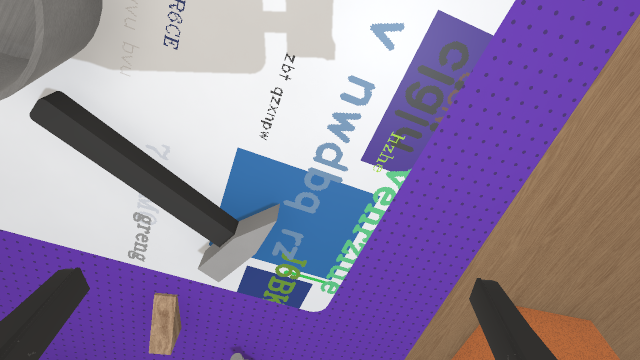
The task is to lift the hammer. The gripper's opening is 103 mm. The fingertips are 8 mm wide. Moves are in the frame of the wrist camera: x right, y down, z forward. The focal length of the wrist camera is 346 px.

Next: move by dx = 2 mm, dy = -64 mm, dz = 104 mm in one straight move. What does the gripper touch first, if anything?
Nothing

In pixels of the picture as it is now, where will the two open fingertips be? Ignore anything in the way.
[212, 112] and [394, 117]

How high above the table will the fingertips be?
52 mm
